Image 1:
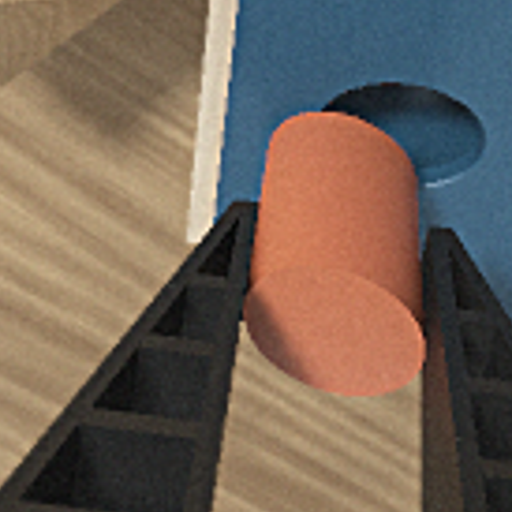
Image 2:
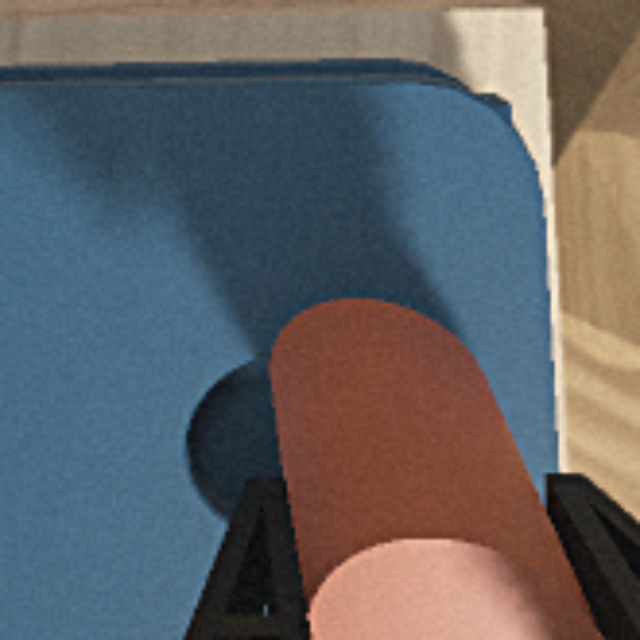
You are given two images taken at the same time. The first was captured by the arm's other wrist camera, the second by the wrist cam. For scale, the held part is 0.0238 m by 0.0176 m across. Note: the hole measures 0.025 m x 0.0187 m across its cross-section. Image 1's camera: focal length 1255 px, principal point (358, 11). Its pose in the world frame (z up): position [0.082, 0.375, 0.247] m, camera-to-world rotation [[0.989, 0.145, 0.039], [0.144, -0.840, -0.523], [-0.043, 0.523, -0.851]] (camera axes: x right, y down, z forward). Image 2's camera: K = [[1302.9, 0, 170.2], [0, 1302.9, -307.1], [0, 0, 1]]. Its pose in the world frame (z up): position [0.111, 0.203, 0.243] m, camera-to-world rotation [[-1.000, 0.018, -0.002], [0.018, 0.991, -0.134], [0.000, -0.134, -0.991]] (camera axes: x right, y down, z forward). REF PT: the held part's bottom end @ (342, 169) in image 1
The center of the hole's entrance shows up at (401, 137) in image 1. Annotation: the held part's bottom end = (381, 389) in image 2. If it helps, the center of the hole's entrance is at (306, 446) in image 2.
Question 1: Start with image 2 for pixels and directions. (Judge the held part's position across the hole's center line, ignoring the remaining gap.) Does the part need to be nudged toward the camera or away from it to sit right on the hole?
Away from it

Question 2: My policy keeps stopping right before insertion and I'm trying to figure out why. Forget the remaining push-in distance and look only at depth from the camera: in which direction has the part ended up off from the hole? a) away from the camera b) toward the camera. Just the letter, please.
b

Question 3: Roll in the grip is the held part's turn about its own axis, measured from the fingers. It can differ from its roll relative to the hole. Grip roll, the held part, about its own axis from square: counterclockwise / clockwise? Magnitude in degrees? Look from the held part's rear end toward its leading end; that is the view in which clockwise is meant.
clockwise, 24°

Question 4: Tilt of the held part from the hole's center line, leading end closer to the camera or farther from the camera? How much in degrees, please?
closer, 7°

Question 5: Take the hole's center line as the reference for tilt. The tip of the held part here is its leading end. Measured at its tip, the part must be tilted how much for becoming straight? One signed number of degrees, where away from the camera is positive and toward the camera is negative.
+7°

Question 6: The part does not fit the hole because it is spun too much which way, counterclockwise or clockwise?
clockwise

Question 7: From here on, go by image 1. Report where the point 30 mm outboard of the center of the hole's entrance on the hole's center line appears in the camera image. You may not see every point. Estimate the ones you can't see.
(397, 279)

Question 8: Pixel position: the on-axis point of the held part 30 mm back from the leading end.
(336, 292)

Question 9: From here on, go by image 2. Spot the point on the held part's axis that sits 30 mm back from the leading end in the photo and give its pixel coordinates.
(439, 589)

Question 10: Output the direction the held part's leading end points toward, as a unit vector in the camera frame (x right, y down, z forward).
[0.01, 0.00, 1.00]

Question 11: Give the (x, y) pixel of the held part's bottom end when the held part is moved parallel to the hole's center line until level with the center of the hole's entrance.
(378, 382)

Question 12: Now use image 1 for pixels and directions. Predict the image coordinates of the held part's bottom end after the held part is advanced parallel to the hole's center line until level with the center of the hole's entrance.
(343, 161)

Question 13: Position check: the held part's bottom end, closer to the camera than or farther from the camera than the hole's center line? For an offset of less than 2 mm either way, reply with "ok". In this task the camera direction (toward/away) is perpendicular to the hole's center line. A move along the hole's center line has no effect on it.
farther

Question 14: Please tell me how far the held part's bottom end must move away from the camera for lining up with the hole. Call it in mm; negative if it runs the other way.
-5
